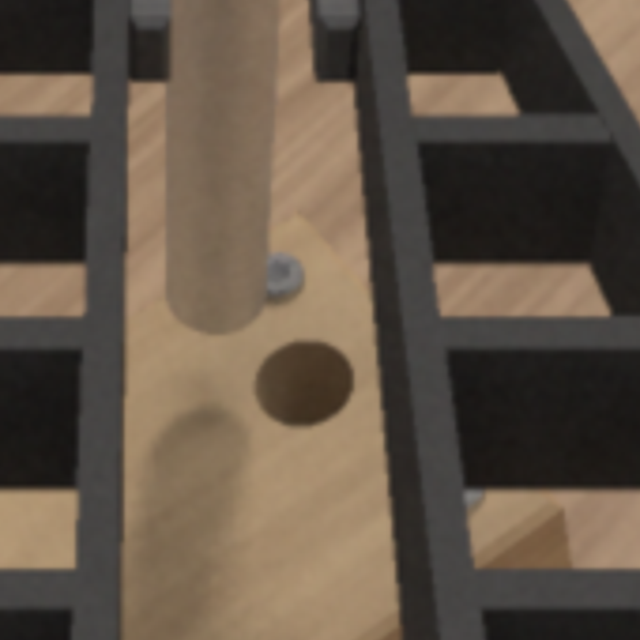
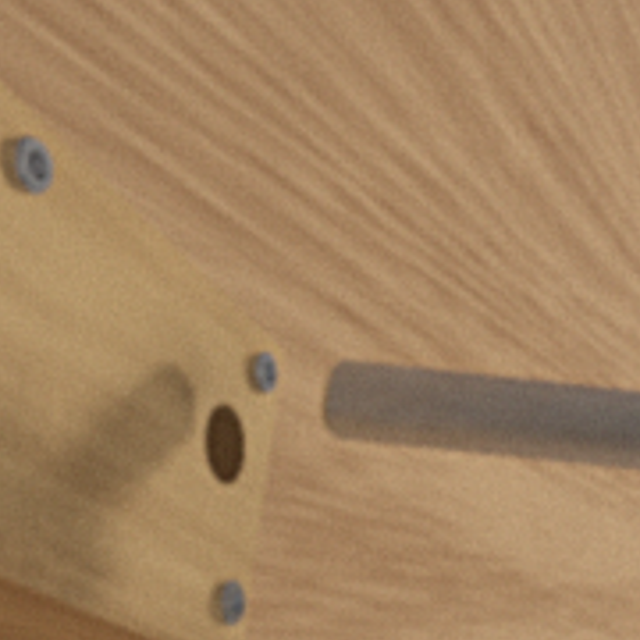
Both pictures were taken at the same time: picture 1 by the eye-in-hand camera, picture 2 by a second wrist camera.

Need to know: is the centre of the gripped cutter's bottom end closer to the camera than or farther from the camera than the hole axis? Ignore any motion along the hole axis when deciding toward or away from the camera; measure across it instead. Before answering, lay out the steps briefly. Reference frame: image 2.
Image 2: leading end at (332, 398), hole at (225, 444)
Image 1: leading end at (215, 298), hole at (304, 382)
Let g be the gap along the axis, d the offset away from image 2's camera, and s the offset downward in image 2
s ≈ -3.8 mm
In image 2 it looks 9.3 mm out along the axis: 0.89 g + 0.46 d + 0.01 s = 9.3
In image 1 it looks -4.9 mm across the axis (right is positive): 0.71 d + 0.71 s = -4.9
Solving: g = 12.1 mm, d = -3.1 mm
So: closer

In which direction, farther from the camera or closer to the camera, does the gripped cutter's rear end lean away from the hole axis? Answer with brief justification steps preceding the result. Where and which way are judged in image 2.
If it were straight, the gripped cutter would be seen about 67° from end-on
It's seen about 73° from end-on
Its rear end leans 73 - 67 = 6° farther from the camera, so its leading end points closer to the camera
So: farther

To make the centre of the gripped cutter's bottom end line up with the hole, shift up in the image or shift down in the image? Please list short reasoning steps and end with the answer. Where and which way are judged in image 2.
Leading end at (332, 398), hole at (225, 444)
Gap along the axis ≈ 12.1 mm
Pushed straight in, it lands at (206, 404)
Its miss has a component of 40.1 px up in the image
Scale that way ≈ 10.45 px/mm
Offset = 40.1 / 10.45 = 3.8 mm
So: down

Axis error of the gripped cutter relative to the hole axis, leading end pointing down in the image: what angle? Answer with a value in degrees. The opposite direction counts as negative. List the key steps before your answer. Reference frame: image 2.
Leading end at (332, 398)
20 mm back along its center line: (546, 420)
If it were straight, that would be at (542, 387)
The difference has a component of 33.4 px down in the image
At about 10.58 px/mm, that's 33.4 / 10.58 = 3.2 mm
Its rear end leans asin(3.2 / 20) = 9° that way, so its leading end points up in the image
So: -9

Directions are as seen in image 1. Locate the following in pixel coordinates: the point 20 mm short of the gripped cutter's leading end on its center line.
(220, 119)

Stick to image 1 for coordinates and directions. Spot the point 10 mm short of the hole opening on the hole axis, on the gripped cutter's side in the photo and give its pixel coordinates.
(284, 304)

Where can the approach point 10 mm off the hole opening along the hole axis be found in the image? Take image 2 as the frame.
(327, 438)

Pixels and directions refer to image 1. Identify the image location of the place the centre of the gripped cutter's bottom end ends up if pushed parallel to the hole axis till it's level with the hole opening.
(242, 392)

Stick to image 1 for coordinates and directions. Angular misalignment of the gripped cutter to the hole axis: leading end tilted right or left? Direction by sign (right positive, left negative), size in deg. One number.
-11

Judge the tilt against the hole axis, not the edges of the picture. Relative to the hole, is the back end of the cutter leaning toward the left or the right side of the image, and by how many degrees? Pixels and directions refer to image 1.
Toward the right side, 11 degrees
